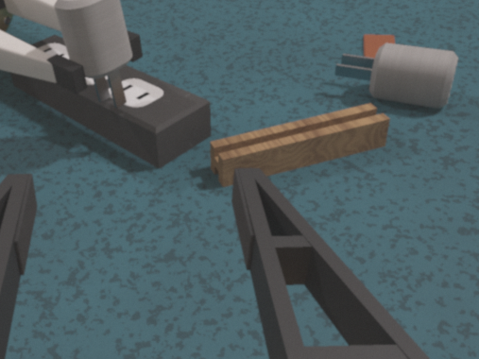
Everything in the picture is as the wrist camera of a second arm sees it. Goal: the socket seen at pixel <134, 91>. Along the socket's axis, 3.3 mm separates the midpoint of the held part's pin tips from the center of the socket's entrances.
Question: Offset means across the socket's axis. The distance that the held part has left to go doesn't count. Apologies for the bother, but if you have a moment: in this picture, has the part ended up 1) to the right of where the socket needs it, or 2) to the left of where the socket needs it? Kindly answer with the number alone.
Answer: 2

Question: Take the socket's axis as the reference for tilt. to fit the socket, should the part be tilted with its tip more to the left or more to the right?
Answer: left

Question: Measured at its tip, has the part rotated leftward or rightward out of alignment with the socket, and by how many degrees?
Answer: Rightward, 6°

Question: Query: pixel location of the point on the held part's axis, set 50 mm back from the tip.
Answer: (87, 4)

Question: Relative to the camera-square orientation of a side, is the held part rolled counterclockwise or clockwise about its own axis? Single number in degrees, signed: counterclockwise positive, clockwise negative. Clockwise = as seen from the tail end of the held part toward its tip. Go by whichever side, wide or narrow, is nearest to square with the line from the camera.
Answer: 33

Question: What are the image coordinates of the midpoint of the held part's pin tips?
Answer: (112, 102)

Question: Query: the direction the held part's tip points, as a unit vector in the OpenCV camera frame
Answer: [0.22, 0.84, 0.50]

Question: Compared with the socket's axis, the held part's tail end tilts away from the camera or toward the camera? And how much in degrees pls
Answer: Away, 5 deg

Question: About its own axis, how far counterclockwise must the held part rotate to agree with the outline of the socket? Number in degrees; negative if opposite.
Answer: 0

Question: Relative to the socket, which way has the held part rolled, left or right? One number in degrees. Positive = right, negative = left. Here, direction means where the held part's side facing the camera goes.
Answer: 0

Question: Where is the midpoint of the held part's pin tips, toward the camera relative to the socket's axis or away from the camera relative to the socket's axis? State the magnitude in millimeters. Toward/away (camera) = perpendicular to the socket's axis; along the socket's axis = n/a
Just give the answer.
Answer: Toward, 13.8 mm

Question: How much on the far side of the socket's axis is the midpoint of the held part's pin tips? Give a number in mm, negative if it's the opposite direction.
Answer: -13.8

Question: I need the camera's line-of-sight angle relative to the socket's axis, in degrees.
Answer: 61 deg

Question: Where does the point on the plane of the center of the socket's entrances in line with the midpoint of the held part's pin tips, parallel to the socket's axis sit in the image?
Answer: (113, 108)
